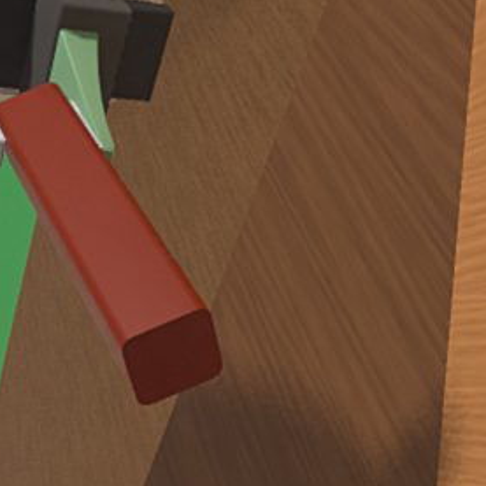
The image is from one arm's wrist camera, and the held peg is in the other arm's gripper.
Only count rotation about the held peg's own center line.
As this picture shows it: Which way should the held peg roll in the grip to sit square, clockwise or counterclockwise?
clockwise
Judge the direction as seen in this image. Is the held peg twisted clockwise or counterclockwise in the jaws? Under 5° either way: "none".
counterclockwise
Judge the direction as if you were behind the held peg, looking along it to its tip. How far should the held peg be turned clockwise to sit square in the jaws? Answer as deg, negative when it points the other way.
-28
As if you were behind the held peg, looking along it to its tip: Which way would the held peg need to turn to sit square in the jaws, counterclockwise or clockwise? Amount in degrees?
counterclockwise, 28°
